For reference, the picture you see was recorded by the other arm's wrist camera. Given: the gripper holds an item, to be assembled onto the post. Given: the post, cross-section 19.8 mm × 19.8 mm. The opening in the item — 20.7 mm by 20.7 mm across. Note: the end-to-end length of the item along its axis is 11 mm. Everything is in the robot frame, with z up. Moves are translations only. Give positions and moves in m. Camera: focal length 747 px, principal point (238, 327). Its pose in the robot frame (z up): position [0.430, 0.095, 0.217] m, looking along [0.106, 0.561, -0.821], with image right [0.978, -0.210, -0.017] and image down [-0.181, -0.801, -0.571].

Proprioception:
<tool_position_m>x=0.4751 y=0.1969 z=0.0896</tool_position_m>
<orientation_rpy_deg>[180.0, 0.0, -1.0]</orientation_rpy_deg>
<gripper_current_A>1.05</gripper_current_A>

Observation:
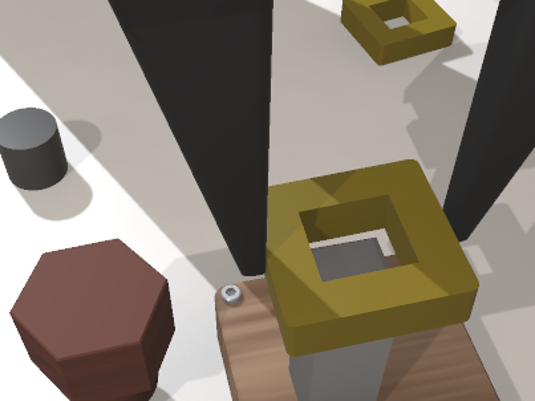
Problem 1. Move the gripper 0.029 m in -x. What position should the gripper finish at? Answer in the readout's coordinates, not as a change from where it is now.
x=0.4461 y=0.1969 z=0.0896
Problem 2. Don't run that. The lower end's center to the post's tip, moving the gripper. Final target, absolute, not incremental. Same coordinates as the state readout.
x=0.4753 y=0.1996 z=0.0862
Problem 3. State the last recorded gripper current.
1.05 A
